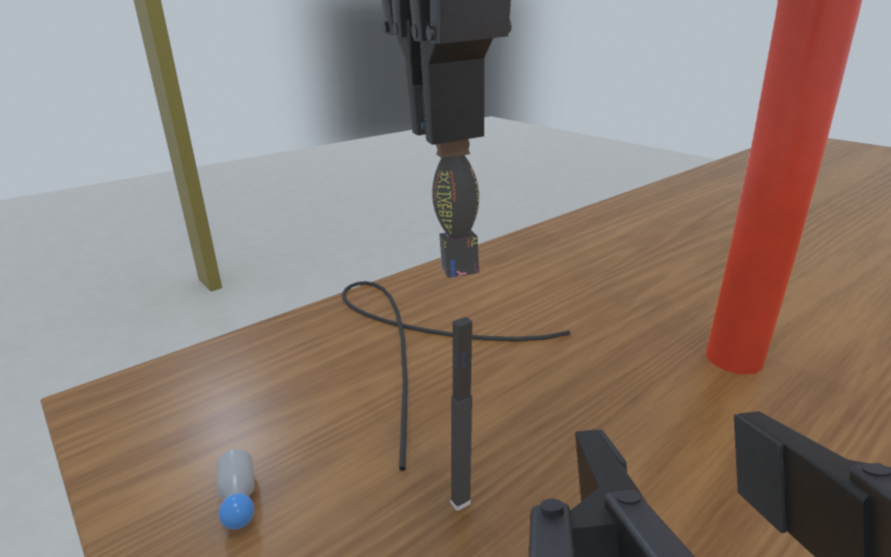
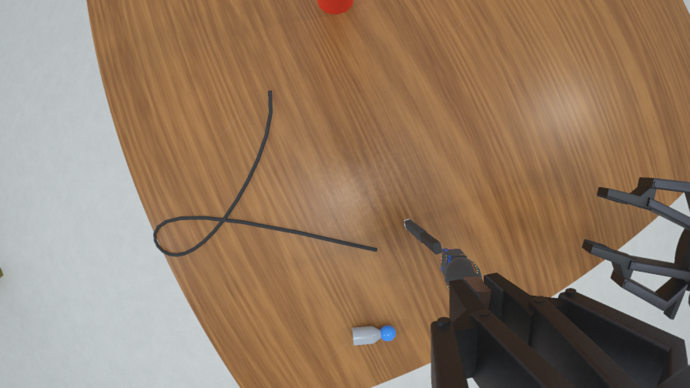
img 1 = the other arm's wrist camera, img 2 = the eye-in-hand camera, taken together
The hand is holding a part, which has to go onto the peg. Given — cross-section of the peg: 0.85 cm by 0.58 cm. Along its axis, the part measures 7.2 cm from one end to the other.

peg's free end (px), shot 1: x=462, y=321
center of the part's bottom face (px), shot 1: x=460, y=271
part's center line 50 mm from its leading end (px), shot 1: x=453, y=159
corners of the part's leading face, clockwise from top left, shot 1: x=441, y=269, x=472, y=264, x=479, y=273, x=447, y=278
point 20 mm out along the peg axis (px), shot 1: x=462, y=284
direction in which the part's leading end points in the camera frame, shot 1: [0.07, 0.93, 0.37]
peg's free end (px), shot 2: x=437, y=248
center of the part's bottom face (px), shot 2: x=450, y=259
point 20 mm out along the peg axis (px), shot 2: x=445, y=254
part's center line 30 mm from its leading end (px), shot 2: x=460, y=274
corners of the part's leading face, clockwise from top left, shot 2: x=442, y=248, x=460, y=248, x=458, y=270, x=440, y=270
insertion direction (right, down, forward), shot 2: [0.01, -0.06, 1.00]
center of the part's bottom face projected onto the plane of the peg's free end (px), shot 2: x=439, y=250
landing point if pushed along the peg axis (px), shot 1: x=460, y=323
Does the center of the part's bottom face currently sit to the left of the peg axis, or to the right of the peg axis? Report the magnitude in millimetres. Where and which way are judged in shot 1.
left, 1.1 mm
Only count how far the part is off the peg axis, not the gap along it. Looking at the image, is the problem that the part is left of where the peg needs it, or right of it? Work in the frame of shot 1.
It's left of it.
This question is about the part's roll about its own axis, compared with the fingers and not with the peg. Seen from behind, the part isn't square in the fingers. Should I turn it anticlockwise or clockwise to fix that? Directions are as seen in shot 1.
anticlockwise
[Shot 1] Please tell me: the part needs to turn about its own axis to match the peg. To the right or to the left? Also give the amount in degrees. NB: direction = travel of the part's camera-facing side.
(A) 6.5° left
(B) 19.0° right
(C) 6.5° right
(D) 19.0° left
B
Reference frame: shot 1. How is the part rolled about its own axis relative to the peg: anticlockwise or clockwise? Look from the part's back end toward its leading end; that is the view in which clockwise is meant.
clockwise
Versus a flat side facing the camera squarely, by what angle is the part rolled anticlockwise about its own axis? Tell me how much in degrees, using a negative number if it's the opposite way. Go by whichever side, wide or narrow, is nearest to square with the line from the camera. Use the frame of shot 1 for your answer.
13.5
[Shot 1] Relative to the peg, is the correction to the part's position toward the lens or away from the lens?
Away from the lens
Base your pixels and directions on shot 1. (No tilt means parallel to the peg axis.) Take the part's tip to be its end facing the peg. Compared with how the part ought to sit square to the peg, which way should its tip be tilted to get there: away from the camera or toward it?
Away from the camera
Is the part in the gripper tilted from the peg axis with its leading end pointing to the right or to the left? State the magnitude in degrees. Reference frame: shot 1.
right, 3.7°
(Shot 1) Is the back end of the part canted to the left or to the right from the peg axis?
left
